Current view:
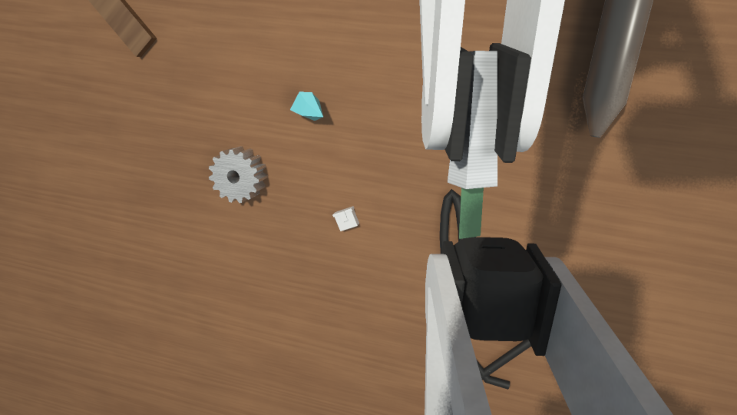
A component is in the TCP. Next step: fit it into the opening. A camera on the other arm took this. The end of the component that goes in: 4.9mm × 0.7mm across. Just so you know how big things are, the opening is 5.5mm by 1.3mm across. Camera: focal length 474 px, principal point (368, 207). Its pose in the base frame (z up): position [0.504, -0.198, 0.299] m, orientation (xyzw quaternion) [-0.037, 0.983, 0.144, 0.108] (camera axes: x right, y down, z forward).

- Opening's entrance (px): (493, 246)
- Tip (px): (468, 236)
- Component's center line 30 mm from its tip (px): (478, 75)
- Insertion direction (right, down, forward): [-0.02, 0.93, 0.36]
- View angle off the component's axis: 72°
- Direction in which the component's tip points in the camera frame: [0.00, 0.97, 0.25]
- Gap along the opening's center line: 10 mm

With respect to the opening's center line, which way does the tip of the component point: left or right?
Right

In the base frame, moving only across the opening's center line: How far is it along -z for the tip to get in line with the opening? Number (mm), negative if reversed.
18

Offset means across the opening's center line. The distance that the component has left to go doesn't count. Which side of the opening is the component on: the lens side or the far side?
the lens side

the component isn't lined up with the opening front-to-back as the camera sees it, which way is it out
forward, toward the camera

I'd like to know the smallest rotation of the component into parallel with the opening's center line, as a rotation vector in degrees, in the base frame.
[-6, 0, -3]

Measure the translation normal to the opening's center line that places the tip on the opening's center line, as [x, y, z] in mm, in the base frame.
[-5.9, -1.4, -18.1]

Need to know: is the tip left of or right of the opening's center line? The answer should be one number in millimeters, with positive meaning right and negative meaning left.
-5

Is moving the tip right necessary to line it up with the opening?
Yes

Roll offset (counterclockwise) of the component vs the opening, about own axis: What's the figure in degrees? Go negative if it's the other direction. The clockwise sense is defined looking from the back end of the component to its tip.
22

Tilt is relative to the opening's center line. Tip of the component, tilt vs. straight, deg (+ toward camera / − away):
6°

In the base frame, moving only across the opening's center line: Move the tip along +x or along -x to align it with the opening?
-x
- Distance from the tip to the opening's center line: 19 mm
